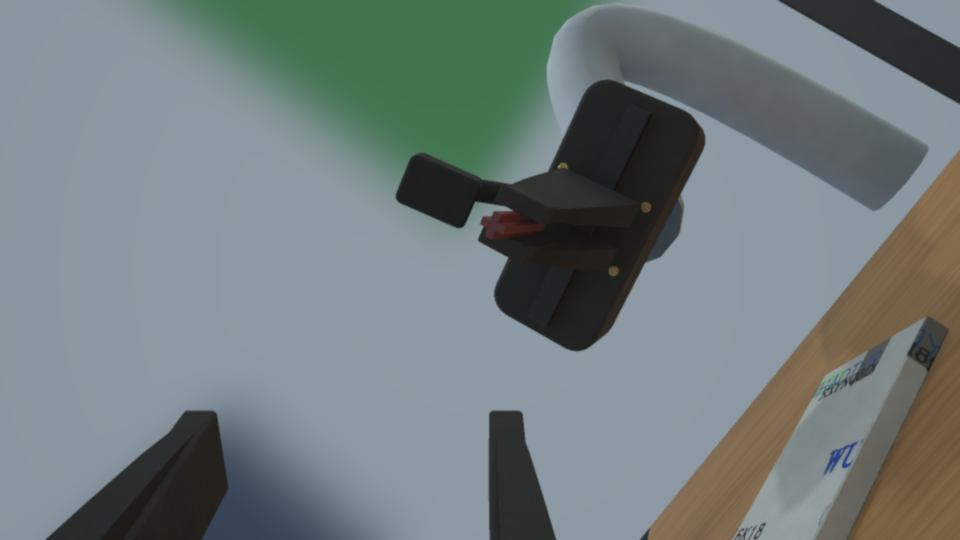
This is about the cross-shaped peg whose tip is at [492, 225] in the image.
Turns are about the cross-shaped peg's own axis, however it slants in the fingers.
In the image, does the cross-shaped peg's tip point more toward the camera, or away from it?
toward
